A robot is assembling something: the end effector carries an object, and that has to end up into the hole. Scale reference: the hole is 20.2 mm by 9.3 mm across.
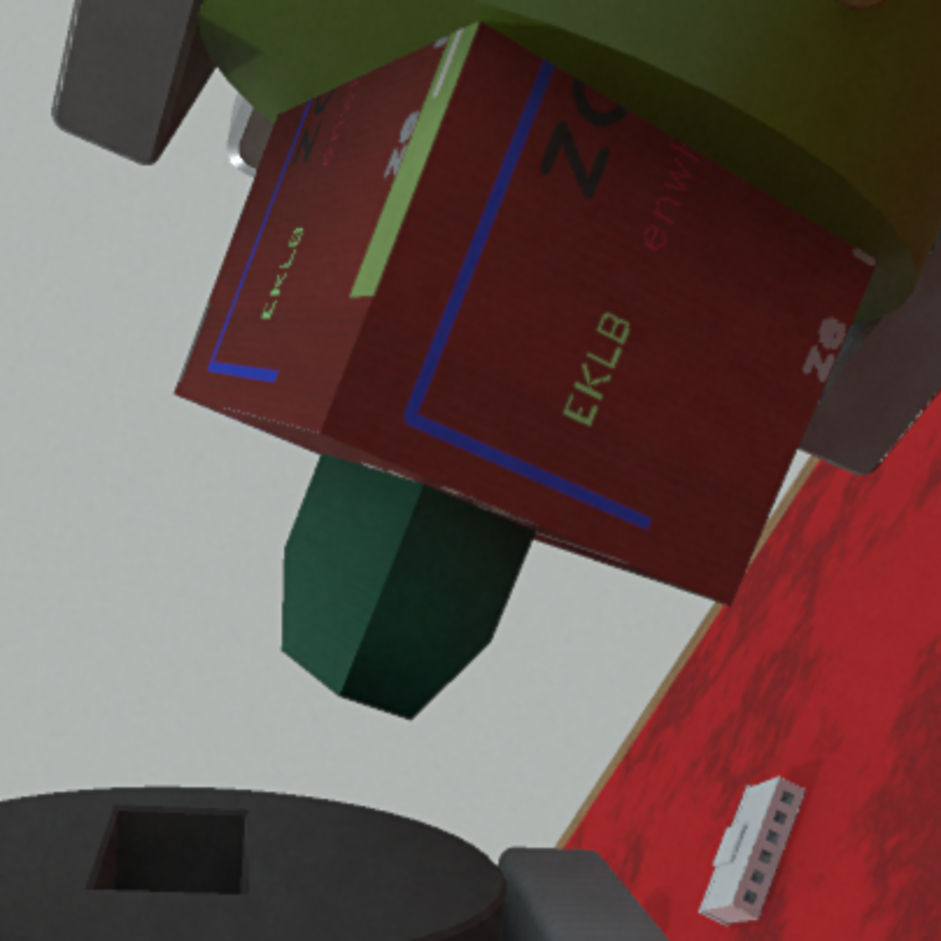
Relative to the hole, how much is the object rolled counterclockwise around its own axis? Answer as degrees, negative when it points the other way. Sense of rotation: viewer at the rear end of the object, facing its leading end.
16

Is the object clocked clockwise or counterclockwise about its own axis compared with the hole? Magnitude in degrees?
16 degrees counterclockwise

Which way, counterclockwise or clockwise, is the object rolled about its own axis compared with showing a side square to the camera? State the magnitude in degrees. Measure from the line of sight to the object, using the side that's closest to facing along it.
23 degrees counterclockwise

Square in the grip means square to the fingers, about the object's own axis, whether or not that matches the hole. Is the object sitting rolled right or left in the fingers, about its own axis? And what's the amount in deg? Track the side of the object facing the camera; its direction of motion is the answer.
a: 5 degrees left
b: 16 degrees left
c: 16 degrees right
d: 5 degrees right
c

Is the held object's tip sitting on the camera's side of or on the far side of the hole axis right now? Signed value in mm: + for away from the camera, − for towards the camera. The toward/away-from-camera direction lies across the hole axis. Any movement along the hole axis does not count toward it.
0.5

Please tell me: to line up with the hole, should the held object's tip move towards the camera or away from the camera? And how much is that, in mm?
0.5 mm towards

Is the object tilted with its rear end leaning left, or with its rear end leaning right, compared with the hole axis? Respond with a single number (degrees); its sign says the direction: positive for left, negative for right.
-18

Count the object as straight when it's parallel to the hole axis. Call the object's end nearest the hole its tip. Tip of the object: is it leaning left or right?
Left.

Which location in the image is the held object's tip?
[342, 684]

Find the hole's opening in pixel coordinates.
[177, 844]

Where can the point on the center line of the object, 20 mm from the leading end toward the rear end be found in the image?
[455, 401]

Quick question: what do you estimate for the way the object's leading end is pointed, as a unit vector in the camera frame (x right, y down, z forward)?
[-0.37, 0.92, 0.10]

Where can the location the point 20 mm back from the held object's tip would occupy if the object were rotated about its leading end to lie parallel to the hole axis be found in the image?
[363, 379]

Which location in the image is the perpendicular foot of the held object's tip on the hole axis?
[186, 676]

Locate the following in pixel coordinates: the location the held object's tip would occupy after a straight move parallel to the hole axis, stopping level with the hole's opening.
[331, 850]
